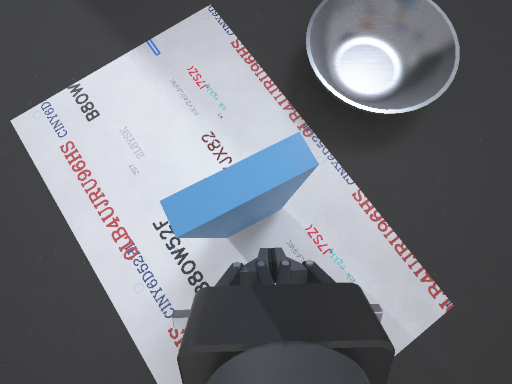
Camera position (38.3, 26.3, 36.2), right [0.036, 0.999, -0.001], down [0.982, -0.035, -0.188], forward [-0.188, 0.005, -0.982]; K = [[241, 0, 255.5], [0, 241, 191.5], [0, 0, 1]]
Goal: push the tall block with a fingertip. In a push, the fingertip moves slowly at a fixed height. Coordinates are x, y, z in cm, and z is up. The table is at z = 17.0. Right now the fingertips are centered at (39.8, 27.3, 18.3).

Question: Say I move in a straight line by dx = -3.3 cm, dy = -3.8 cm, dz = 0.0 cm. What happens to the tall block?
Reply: It slides, and turns clockwise by about 45° (seen from above).

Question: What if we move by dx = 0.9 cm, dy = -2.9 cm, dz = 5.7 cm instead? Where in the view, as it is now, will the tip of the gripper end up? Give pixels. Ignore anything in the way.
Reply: (217, 291)

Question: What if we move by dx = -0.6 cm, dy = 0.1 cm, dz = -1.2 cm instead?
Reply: (271, 248)
